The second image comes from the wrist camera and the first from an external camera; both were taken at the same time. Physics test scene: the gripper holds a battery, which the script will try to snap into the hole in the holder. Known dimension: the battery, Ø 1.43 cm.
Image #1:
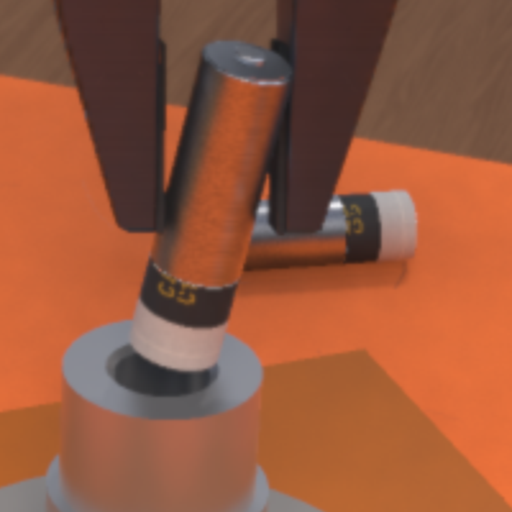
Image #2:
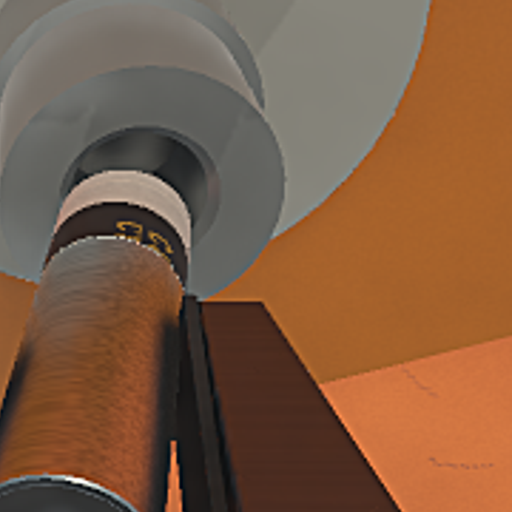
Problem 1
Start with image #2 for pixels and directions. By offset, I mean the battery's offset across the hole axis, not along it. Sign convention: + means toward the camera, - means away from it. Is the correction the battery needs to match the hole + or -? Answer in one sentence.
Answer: The correction is +.
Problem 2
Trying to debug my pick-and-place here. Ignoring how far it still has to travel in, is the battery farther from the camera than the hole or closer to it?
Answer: Farther
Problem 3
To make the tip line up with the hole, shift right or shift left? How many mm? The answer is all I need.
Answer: 2 mm right
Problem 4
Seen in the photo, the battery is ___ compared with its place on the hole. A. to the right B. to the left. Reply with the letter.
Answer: B
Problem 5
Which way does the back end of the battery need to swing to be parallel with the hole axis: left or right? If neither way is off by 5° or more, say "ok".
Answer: right
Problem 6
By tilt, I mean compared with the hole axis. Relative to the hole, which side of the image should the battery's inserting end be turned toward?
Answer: Left
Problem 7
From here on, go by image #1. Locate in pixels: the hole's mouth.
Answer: (162, 367)
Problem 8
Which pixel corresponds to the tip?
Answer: (173, 347)
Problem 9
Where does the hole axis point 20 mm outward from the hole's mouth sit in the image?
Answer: (167, 253)
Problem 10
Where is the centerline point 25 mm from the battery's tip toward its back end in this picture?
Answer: (210, 207)
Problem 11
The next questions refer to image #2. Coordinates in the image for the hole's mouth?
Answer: (139, 200)
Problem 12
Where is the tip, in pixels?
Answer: (123, 227)
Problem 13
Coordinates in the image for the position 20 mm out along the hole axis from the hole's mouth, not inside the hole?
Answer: (162, 296)
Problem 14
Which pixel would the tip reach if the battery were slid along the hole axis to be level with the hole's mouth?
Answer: (121, 217)
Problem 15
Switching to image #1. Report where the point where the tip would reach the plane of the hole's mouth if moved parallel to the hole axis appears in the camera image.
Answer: (172, 360)
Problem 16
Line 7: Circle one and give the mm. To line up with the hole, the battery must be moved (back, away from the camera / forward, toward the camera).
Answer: Forward, toward the camera, 2 mm
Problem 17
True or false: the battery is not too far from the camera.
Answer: False
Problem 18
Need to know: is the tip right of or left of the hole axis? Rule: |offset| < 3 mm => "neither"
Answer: neither
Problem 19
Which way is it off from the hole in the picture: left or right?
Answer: Right
